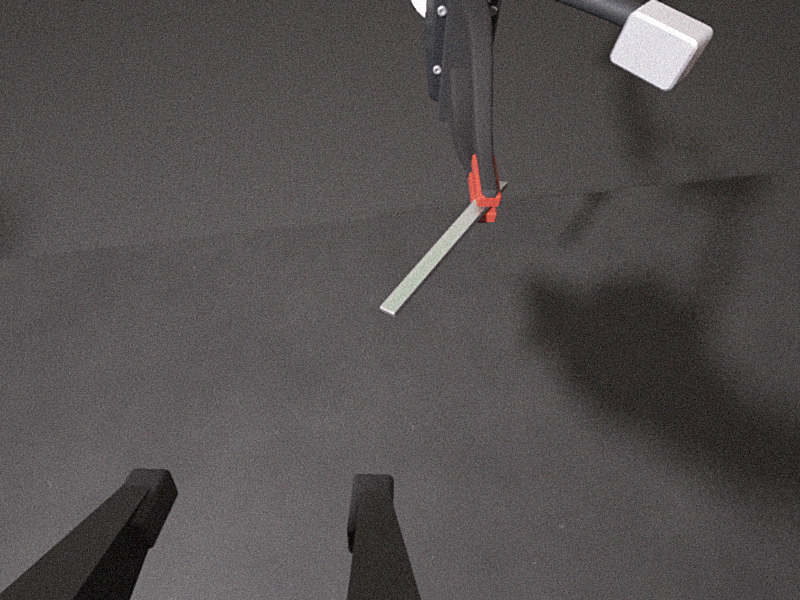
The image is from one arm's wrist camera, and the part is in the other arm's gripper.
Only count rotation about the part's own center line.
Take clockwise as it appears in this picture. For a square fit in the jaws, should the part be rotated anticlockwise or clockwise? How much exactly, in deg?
19° clockwise
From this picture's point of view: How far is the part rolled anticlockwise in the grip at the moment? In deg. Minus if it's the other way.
19
